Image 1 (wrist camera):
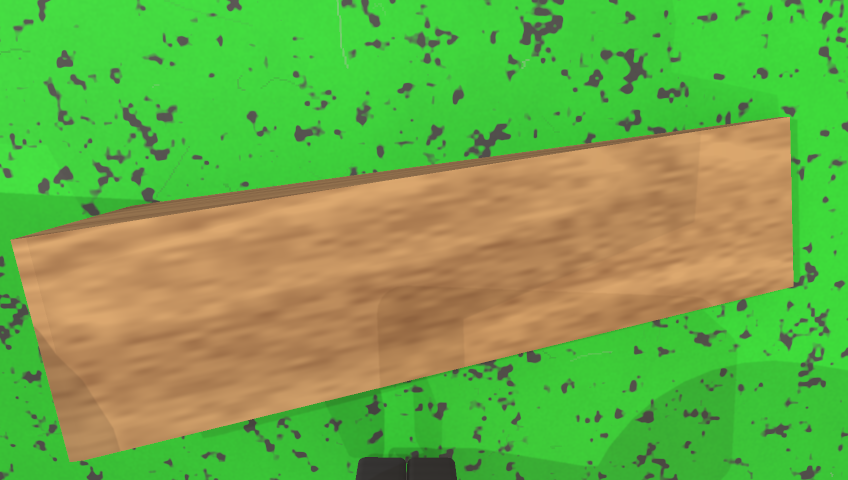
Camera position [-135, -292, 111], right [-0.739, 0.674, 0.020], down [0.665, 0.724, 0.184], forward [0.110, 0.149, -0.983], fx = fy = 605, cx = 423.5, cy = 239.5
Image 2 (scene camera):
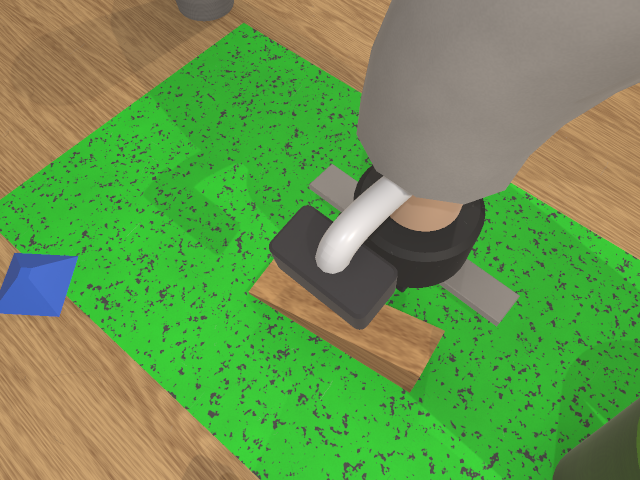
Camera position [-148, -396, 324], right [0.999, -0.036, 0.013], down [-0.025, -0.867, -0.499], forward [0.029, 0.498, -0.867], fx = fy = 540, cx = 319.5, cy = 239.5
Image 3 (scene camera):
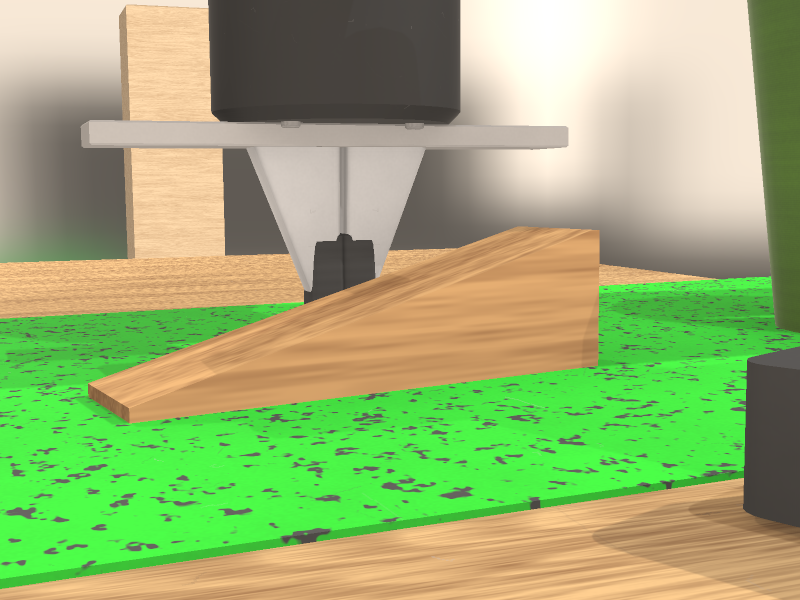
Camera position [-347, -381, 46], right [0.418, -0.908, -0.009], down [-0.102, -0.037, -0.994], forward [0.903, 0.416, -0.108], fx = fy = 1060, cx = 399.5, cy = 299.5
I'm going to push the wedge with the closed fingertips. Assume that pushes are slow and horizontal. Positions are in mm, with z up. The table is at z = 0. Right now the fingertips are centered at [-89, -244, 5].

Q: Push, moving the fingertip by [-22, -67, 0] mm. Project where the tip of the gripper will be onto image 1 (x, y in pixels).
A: [236, 142]

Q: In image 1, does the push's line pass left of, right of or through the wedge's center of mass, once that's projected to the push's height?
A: Left of it

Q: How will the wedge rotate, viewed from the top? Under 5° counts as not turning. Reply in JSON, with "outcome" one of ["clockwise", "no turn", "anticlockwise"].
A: {"outcome": "clockwise"}

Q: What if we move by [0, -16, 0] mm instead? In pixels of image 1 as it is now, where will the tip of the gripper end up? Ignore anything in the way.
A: [347, 420]
